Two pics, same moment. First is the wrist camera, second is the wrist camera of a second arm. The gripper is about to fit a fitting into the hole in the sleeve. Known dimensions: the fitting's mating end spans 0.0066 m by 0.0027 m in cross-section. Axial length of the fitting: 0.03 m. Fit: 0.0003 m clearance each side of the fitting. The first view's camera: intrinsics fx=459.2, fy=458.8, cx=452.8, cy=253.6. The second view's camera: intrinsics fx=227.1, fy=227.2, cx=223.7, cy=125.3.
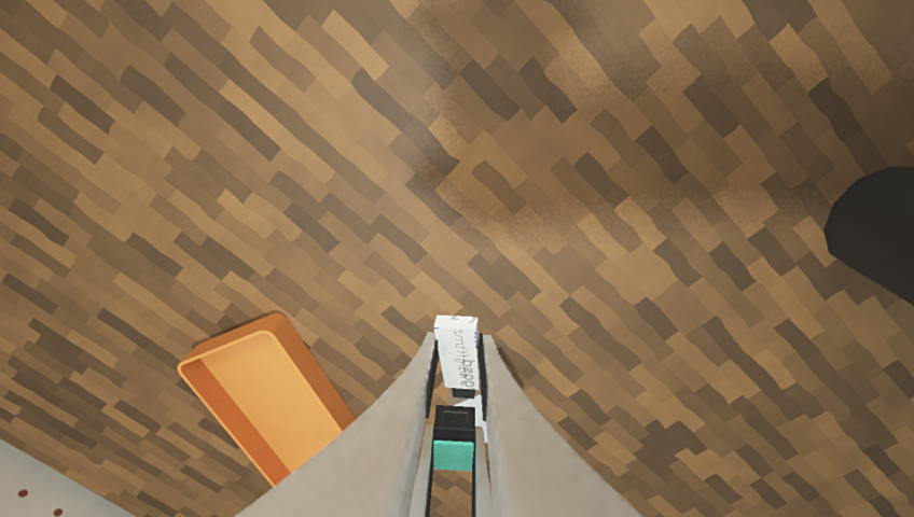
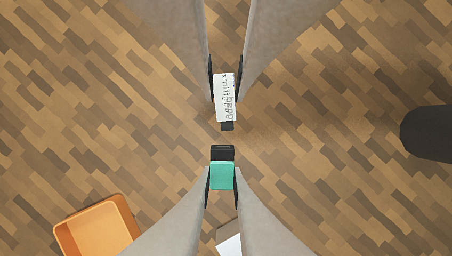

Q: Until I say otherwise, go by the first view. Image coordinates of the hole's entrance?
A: (455, 416)
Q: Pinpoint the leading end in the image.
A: (464, 394)
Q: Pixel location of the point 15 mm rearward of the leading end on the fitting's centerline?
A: (460, 360)
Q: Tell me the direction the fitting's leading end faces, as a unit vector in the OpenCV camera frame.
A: [0.09, 0.83, 0.56]
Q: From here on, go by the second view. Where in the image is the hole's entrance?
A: (222, 146)
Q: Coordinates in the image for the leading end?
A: (227, 130)
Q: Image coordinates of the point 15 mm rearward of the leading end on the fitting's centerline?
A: (225, 102)
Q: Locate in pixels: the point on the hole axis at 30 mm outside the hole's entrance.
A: (224, 90)
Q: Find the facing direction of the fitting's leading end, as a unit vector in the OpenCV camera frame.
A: [0.09, 0.98, 0.20]
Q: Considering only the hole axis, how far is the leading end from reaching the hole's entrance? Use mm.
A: 9.0 mm
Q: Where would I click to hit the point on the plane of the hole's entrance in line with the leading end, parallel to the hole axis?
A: (227, 146)
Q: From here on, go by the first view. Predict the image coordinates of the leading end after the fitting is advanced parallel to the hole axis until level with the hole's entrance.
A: (463, 413)
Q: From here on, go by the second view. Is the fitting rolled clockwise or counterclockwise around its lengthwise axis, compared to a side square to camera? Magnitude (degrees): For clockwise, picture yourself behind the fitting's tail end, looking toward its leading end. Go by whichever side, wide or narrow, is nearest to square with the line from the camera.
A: Hard to tell from this view: probably between 29 degrees clockwise and 9 degrees counterclockwise. A closer look or another angle would help.
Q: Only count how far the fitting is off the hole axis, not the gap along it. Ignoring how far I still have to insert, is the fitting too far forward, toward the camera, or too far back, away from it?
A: It's too far back.
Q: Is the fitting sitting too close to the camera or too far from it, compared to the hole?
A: Too far
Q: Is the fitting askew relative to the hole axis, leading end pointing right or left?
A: right
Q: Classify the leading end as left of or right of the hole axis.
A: right
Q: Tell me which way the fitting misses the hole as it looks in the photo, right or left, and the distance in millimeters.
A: Right, 2.5 millimeters
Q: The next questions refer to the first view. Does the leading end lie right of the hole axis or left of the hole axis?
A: right
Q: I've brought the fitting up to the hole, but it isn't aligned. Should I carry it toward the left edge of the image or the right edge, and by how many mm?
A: The left edge, 2.5 mm
